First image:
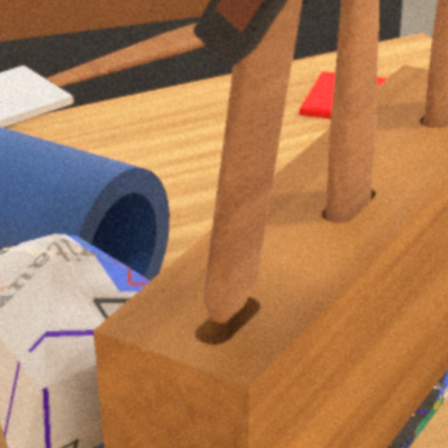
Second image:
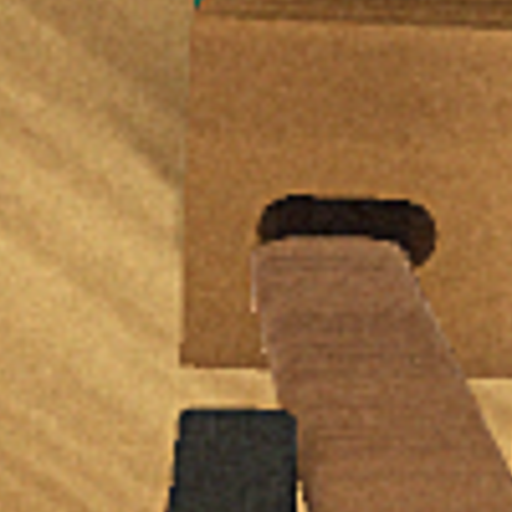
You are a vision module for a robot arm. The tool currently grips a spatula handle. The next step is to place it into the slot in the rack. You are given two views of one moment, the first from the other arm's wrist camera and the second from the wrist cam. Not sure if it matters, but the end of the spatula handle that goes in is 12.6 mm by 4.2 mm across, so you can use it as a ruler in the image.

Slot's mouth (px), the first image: (228, 319)
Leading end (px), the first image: (227, 311)
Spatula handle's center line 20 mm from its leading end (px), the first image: (244, 192)
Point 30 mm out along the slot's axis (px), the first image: (225, 144)
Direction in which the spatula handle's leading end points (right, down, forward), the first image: [-0.09, 0.81, 0.58]
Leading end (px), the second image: (322, 253)
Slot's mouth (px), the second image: (347, 233)
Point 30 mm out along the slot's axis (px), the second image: (350, 315)
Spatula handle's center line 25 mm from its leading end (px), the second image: (359, 356)
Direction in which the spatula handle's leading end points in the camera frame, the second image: [-0.15, -0.26, 0.95]
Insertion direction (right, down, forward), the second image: [-0.04, -0.17, 0.98]
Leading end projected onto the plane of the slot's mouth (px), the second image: (322, 245)
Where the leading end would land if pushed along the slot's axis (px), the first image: (227, 327)

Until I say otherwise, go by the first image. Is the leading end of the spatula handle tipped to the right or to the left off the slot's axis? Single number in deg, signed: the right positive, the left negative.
-8

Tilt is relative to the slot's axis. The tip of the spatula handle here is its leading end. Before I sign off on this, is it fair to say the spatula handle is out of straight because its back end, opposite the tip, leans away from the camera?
Yes

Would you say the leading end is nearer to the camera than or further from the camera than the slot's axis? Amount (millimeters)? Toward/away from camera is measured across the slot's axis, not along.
2.2 mm nearer

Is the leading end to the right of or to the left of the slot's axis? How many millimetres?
0.1 mm left

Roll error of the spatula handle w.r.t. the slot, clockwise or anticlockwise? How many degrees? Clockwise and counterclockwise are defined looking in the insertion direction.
2° anticlockwise
